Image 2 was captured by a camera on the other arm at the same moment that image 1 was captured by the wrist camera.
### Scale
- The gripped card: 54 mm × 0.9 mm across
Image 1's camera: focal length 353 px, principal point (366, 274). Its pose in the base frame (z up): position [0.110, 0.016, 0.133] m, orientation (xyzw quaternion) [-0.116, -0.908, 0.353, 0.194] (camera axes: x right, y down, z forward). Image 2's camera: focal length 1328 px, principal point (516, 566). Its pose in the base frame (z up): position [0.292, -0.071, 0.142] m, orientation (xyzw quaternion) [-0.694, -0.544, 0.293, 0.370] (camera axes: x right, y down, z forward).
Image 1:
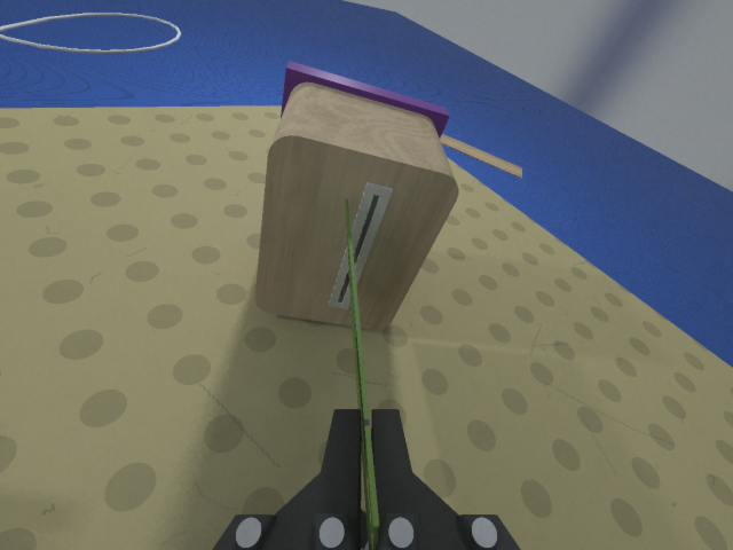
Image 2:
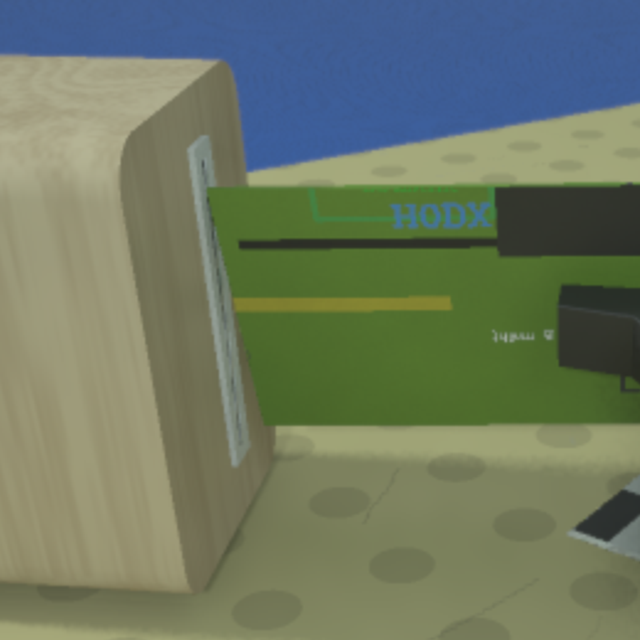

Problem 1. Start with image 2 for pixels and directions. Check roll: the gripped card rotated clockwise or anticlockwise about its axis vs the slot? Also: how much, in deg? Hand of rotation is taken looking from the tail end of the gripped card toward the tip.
Anticlockwise, 15.7°

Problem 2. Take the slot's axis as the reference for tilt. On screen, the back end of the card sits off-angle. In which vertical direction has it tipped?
Up

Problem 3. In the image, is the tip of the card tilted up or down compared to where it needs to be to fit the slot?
down

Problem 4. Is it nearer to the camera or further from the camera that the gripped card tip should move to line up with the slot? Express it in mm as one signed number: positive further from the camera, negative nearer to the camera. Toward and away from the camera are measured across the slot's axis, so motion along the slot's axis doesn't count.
2.2

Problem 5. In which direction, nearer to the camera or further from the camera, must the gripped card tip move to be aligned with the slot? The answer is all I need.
Further

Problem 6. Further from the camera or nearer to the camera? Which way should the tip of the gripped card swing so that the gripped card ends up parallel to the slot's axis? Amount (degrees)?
Further, 3.0°

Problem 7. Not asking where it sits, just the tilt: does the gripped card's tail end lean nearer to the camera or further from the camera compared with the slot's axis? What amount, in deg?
Further, 3.0°
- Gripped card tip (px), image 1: (349, 261)
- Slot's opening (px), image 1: (355, 257)
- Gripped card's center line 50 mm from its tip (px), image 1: (359, 386)
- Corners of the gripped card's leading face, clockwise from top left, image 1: (345, 202), (348, 202), (352, 306), (350, 306)
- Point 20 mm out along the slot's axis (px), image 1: (355, 296)
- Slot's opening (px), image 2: (224, 310)
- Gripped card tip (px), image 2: (237, 316)
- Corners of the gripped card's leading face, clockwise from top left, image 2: (208, 193), (262, 417), (262, 420), (207, 196)
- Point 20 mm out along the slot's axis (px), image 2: (330, 314)
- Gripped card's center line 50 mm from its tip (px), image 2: (509, 314)
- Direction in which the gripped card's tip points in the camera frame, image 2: [-1.00, 0.00, 0.05]
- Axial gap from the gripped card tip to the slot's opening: 3.2 mm
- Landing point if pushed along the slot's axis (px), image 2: (220, 315)
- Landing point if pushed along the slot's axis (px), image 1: (349, 255)

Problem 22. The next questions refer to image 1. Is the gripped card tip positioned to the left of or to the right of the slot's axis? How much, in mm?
Left, 2.3 mm

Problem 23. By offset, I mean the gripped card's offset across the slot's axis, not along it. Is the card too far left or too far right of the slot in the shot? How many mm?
Left, 2.3 mm
